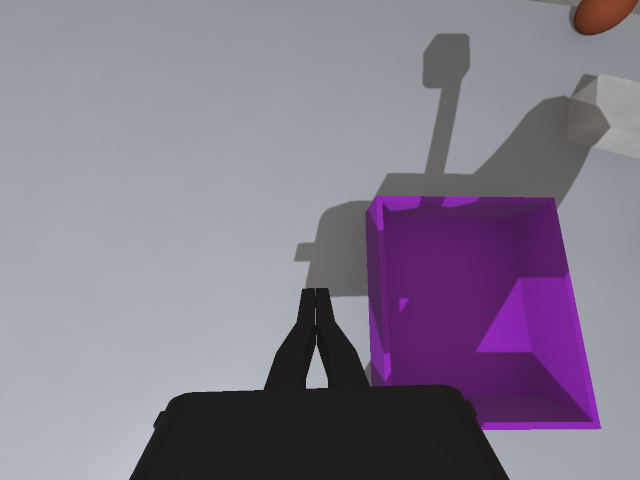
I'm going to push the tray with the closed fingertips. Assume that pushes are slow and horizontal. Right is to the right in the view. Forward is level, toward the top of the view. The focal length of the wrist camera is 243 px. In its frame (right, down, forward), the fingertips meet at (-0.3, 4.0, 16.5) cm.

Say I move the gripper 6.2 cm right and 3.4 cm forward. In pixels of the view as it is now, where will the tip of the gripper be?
(403, 250)

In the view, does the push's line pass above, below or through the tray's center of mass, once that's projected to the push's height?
Above it

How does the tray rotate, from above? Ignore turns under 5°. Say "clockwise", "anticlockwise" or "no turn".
clockwise

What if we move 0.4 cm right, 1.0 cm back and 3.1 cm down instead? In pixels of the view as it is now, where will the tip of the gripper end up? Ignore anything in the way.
(320, 310)
